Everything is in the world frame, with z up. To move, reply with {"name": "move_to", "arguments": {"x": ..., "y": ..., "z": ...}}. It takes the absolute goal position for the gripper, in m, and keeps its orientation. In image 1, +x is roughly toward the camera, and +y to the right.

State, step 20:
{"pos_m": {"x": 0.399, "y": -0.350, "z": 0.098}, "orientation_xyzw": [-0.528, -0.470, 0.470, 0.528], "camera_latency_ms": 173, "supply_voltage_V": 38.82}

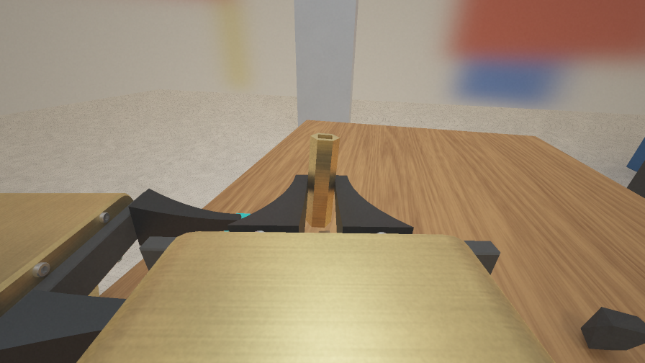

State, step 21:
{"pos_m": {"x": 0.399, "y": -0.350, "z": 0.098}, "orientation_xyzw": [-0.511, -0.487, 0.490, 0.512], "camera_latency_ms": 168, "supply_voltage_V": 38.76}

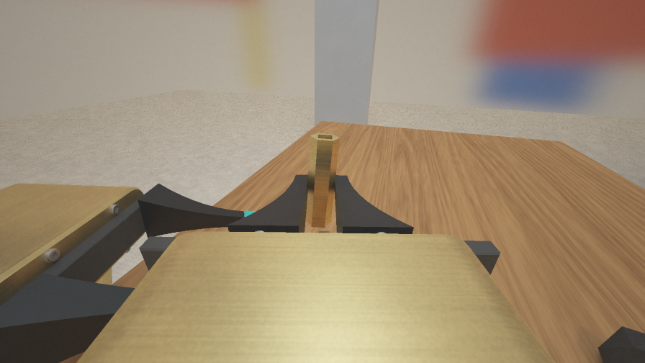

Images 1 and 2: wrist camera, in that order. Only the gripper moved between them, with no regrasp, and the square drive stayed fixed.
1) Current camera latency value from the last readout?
168 ms
